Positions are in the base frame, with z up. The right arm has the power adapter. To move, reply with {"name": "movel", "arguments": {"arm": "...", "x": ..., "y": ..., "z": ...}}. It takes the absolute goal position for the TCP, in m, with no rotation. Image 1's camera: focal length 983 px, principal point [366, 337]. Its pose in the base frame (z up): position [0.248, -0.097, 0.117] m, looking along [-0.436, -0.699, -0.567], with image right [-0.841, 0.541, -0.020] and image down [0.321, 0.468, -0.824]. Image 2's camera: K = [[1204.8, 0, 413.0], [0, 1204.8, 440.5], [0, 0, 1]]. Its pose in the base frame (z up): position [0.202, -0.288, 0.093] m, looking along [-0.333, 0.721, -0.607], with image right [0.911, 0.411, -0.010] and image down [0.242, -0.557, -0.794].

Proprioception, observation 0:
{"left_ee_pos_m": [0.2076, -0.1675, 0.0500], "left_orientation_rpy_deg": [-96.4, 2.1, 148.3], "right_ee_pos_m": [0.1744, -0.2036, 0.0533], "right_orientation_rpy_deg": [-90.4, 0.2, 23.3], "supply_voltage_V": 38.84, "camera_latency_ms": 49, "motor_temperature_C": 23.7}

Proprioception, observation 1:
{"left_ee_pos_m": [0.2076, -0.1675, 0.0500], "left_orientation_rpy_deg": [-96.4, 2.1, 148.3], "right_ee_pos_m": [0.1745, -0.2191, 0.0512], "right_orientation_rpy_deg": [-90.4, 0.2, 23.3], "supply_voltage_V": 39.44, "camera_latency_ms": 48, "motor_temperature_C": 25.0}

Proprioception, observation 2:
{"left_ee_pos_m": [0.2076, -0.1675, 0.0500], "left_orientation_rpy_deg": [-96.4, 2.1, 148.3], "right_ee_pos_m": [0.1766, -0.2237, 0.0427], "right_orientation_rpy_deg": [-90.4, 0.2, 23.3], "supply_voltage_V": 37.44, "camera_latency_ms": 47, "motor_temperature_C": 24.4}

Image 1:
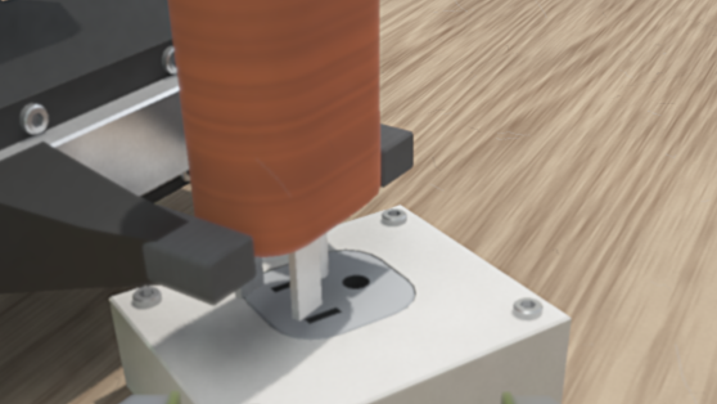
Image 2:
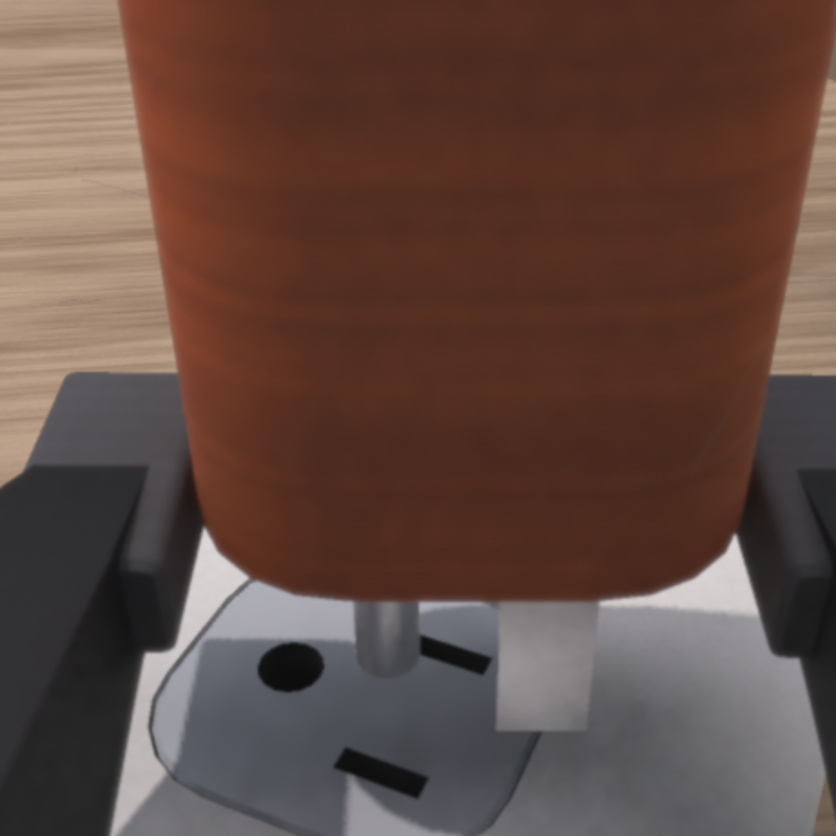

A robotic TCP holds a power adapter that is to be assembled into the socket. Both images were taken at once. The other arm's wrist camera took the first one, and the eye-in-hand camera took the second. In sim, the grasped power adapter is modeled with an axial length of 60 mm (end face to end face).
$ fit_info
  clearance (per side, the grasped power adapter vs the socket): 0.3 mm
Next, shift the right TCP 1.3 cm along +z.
{"name": "movel", "arguments": {"arm": "right", "x": 0.1766, "y": -0.2237, "z": 0.0557}}
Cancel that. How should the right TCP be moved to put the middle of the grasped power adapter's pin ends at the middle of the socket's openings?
{"name": "movel", "arguments": {"arm": "right", "x": 0.1684, "y": -0.2262, "z": 0.0381}}
